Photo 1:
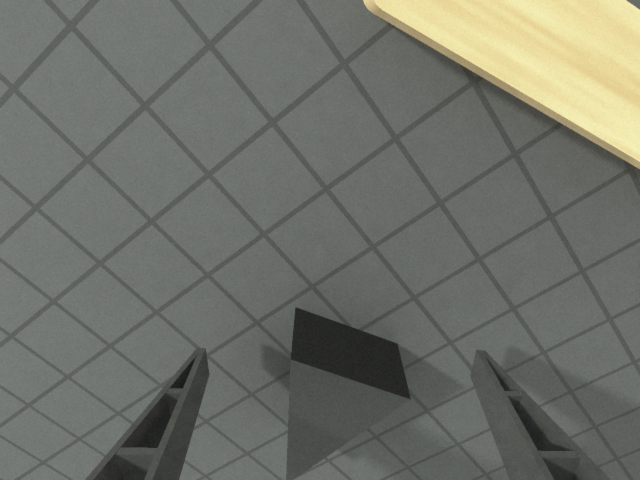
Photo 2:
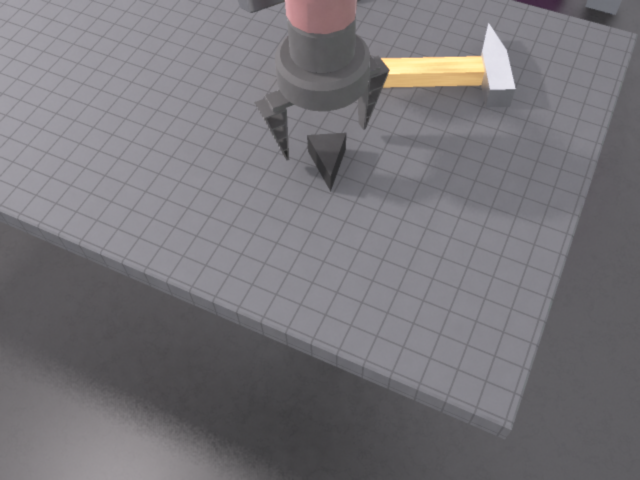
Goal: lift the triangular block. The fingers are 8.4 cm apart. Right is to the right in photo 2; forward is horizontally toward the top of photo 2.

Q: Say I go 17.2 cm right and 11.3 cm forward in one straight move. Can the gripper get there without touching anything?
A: No.
